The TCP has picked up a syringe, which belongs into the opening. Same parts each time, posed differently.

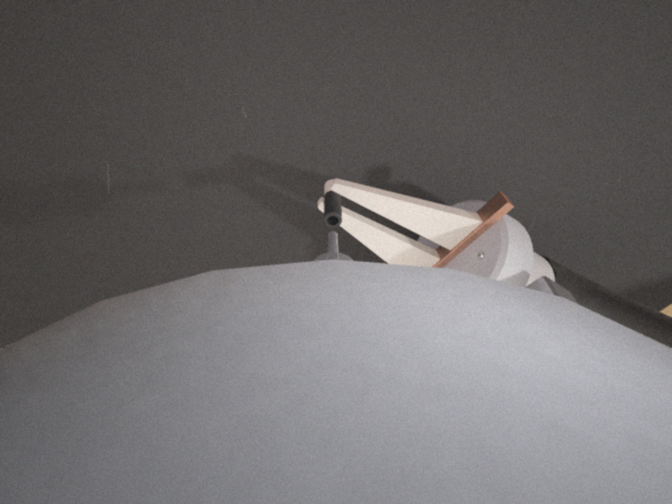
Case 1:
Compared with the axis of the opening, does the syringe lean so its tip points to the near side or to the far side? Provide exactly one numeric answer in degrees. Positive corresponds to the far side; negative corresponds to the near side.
0
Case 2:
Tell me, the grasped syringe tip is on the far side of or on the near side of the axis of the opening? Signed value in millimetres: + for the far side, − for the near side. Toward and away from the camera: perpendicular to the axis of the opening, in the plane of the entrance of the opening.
-0.1

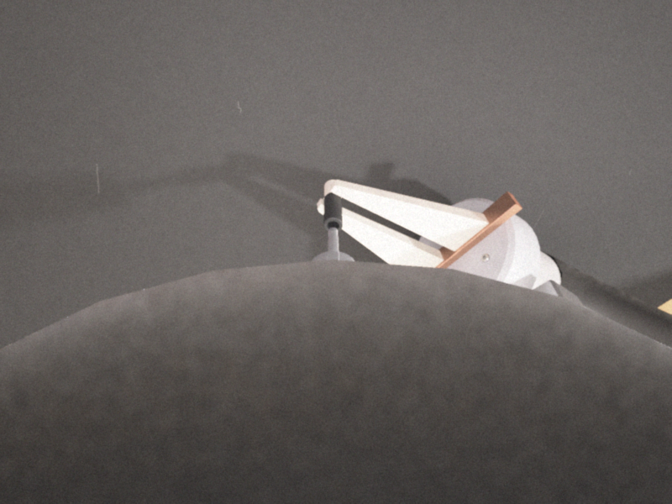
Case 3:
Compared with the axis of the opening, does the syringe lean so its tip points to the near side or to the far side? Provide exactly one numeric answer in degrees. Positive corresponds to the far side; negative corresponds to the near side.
0
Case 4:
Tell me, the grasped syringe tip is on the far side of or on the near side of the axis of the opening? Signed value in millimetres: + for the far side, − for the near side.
0.0
